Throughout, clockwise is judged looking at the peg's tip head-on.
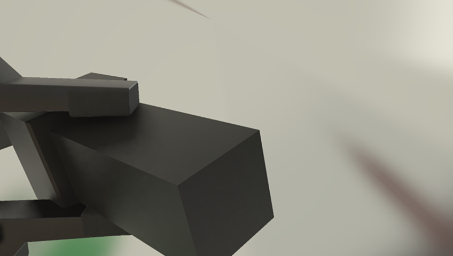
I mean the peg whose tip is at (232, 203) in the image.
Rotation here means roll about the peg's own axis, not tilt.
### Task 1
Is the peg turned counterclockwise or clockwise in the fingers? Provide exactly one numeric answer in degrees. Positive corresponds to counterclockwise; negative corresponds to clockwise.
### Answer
14
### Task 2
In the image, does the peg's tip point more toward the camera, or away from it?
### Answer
toward
